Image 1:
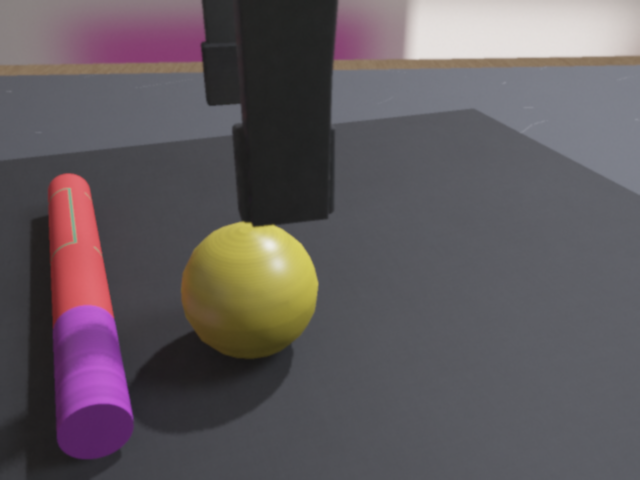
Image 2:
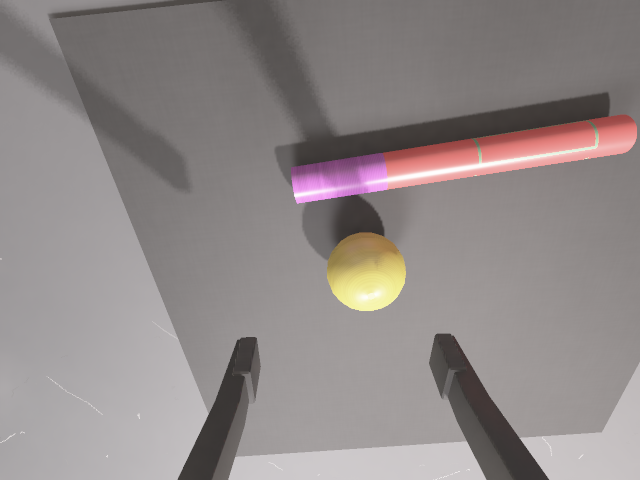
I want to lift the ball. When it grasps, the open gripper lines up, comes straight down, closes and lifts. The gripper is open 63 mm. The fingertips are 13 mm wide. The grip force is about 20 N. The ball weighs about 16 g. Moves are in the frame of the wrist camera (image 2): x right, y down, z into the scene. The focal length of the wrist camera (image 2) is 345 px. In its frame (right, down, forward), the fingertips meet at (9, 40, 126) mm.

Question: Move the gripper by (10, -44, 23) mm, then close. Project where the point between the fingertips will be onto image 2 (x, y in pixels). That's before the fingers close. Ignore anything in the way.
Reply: (365, 230)

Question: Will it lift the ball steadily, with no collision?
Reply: No.
